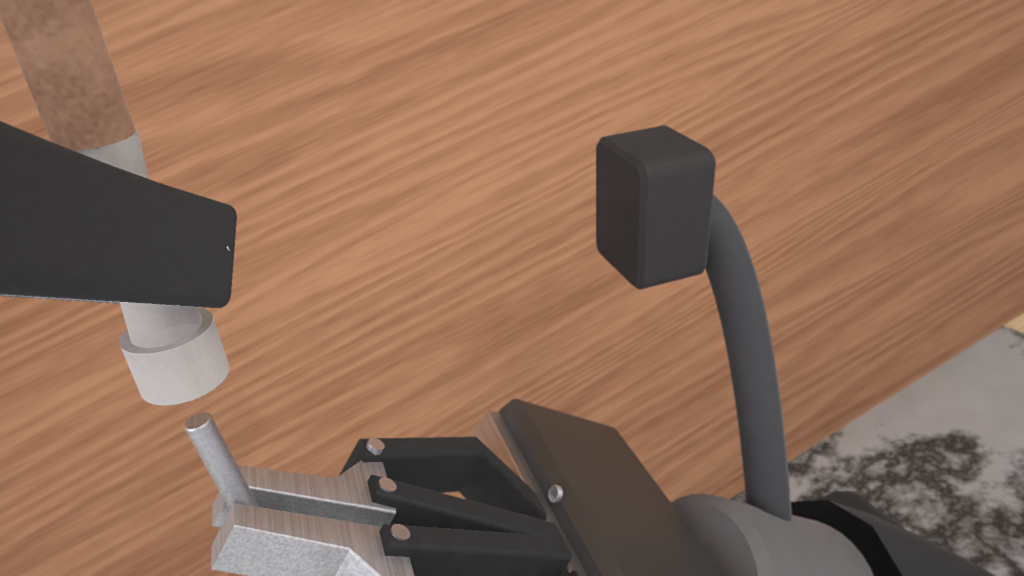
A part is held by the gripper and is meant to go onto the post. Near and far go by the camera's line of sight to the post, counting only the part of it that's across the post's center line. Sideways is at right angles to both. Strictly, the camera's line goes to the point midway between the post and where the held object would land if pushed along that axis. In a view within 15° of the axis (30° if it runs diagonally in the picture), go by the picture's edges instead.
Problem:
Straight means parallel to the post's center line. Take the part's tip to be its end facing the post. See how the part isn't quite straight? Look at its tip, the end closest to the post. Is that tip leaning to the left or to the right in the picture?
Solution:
Left

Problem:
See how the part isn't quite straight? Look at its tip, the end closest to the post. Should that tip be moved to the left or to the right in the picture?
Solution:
Right

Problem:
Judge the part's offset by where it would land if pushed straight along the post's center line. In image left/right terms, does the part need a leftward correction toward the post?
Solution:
Yes

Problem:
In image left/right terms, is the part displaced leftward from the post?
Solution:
No

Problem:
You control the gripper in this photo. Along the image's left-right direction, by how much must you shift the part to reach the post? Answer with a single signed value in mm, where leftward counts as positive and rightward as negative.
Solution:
+2 mm
